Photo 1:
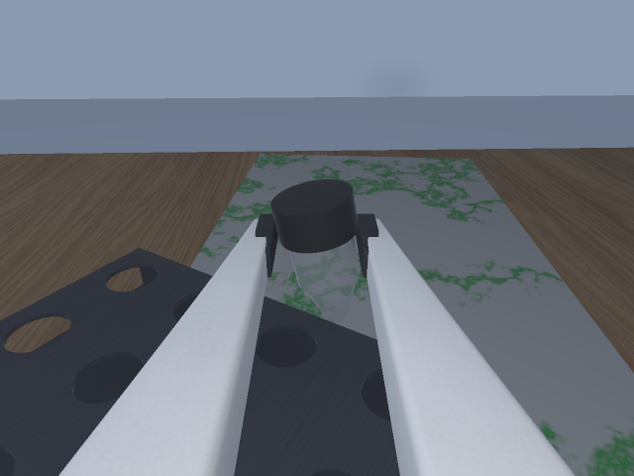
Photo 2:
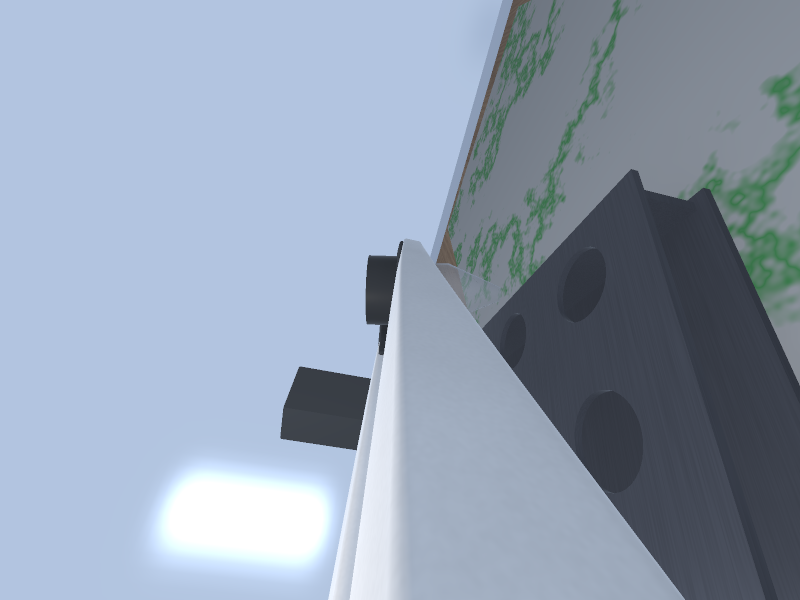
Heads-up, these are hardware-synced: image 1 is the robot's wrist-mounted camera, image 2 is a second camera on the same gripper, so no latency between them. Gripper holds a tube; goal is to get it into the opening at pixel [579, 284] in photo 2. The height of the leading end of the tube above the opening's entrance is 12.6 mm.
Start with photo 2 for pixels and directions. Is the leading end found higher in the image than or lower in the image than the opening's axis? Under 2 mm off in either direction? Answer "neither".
Lower
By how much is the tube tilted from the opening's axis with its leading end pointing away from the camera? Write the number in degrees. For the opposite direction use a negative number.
-4
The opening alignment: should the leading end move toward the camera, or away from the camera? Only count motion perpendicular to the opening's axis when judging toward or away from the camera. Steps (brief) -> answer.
Photo 2: leading end at x=499, y=294, opening at x=579, y=284
Photo 1: leading end at x=337, y=318, opening at x=396, y=392
Let g be the gap along the axis, d the offset away from photo 2's camera, and s the offset downward in photo 2
s ≈ 8.5 mm
In photo 2 it looks 25.1 mm out along the axis: 0.85 g + 0.52 d - 0.02 s = 25.1
In photo 1 it looks -23.8 mm across the axis (right is positive): -0.61 d - 0.79 s = -23.8
Solving: g = 12.6 mm, d = 28.0 mm
Answer: Toward
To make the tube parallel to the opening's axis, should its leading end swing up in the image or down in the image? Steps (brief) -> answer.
Leading end at x=499, y=294
30 mm back along its center line: x=418, y=291
If it were straight, that would be at x=421, y=277
The difference has a component of 14.2 px down in the image
At about 2.72 px/mm, that's 14.2 / 2.72 = 5.2 mm
Its rear end leans asin(5.2 / 30) = 10° that way, so its leading end points up in the image
Answer: Down
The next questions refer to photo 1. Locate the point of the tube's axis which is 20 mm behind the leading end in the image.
x=327, y=272
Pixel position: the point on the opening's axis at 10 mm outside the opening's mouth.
x=398, y=370
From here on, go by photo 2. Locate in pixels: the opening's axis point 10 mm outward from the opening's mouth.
x=547, y=277
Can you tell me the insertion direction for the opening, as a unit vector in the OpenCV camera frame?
[0.97, 0.19, 0.11]
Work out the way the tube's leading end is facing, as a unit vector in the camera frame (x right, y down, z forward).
[1.00, 0.03, 0.02]
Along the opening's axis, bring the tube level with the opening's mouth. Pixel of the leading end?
x=530, y=300
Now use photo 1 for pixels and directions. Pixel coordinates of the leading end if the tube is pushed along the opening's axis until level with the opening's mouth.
x=336, y=344
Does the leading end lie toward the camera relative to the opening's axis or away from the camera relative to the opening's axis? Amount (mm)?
19.4 mm away
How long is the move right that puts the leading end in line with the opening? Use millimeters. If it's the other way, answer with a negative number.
21.8
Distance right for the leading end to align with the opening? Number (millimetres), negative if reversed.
21.8
